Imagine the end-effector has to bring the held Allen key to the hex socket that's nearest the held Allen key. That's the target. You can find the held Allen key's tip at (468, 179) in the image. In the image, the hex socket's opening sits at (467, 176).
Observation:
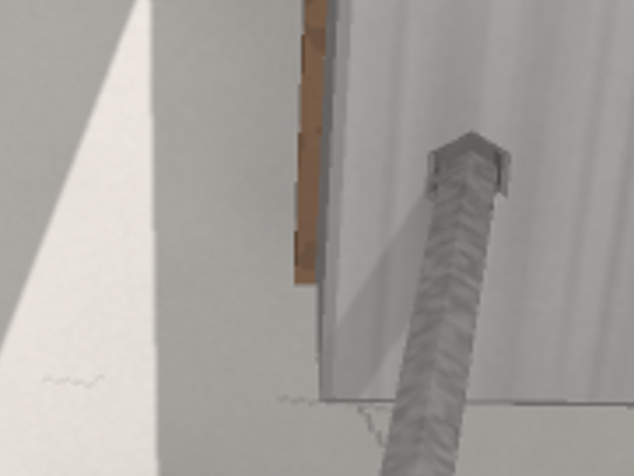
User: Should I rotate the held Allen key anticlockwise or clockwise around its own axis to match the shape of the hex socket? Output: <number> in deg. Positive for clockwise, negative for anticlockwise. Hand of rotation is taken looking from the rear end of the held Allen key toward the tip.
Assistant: -1
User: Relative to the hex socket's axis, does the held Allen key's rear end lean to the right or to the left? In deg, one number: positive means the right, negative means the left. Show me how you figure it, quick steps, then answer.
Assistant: Tip at (468, 179)
20 mm back along its center line: (439, 345)
If it were straight, that would be at (497, 338)
The difference has a component of 58.4 px to the left
At about 19.54 px/mm, that's 58.4 / 19.54 = 3.0 mm
Its rear end leans asin(3.0 / 20) = 9° that way, so its tip points to the right
Answer: -9
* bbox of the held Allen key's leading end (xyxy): [439, 150, 498, 206]
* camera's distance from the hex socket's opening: 11.8 cm
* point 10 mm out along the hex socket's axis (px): (481, 249)
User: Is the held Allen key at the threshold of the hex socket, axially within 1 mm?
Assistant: yes
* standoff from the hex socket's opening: 0.4 mm
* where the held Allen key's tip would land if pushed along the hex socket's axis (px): (468, 176)
